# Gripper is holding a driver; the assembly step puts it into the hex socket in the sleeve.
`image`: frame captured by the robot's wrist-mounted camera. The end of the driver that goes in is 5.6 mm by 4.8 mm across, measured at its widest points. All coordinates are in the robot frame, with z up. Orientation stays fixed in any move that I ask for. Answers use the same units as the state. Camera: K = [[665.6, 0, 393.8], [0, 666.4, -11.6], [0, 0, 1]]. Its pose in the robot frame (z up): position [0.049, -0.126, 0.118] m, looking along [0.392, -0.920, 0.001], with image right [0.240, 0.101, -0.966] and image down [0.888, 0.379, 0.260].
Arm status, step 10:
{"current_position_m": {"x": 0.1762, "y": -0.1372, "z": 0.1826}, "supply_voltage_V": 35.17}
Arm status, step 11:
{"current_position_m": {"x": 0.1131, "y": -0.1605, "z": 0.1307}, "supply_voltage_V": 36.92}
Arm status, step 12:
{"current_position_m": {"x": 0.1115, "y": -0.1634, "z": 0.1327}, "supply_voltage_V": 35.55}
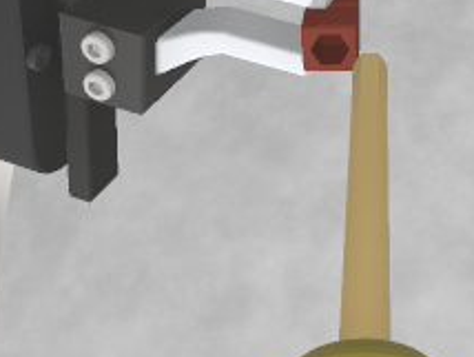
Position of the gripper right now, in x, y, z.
{"x": 0.1115, "y": -0.1634, "z": 0.1327}
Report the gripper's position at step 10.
{"x": 0.1762, "y": -0.1372, "z": 0.1826}
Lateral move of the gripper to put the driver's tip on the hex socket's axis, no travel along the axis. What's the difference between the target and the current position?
{"x": -0.0039, "y": -0.0004, "z": 0.0057}
